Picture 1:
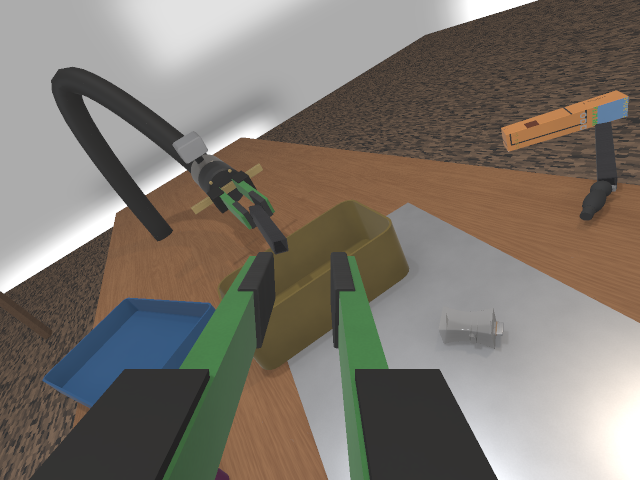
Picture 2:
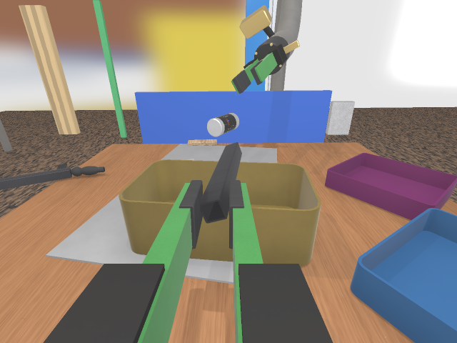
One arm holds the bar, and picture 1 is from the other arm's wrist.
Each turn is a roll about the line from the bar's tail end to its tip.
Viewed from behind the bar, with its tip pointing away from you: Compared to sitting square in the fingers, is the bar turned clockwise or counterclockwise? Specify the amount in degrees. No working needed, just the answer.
20° counterclockwise
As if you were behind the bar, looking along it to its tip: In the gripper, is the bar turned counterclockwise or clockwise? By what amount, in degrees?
20° counterclockwise
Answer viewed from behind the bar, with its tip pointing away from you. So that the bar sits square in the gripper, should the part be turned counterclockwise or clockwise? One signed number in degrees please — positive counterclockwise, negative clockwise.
-20
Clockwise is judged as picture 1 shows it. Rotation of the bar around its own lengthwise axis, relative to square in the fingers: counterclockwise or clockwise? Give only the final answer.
Clockwise
